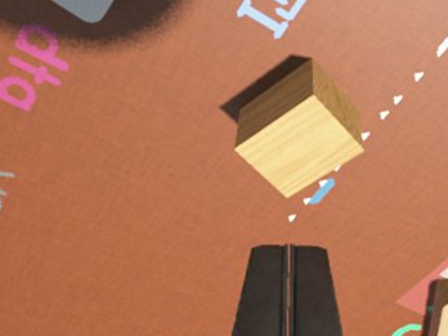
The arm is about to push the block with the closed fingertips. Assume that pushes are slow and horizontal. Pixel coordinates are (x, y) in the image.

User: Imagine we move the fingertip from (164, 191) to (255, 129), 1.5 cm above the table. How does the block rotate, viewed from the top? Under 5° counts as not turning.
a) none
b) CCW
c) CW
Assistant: c
